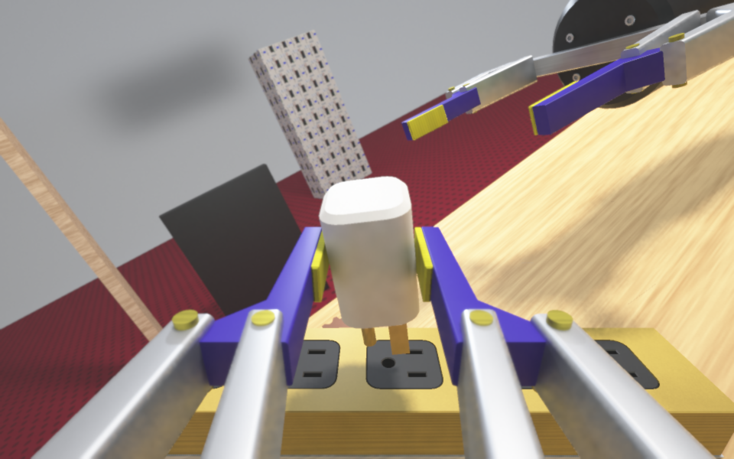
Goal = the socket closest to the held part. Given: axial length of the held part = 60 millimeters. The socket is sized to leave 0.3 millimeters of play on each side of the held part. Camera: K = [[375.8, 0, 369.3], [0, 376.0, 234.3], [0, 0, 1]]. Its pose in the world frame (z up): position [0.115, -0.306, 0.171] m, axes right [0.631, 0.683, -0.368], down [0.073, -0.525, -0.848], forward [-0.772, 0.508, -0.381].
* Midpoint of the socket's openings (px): (402, 362)
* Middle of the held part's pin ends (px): (385, 341)
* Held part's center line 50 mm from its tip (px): (368, 223)
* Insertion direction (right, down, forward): [0.00, 0.91, 0.41]
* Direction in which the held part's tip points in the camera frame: [0.13, 0.86, 0.49]
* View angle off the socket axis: 47 deg
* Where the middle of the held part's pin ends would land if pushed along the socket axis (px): (385, 375)

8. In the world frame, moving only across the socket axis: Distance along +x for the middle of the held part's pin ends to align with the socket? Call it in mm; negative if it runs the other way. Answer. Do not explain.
-1

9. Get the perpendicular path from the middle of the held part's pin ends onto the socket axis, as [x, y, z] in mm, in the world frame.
[-0.5, 9.9, -2.7]

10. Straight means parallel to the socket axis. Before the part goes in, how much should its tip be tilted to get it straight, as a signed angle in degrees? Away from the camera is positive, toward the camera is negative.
-6°

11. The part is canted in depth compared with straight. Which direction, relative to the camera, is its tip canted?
Away from the camera

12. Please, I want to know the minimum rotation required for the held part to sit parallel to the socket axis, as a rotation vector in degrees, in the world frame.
[-9, 1, 2]

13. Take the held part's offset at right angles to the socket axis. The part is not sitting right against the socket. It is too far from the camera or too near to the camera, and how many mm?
Too near to the camera, by 8 mm.

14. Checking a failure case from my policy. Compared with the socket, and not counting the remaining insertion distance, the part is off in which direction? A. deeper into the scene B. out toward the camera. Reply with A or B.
B

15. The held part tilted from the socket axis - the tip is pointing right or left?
Right

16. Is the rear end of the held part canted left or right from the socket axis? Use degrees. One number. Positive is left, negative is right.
7
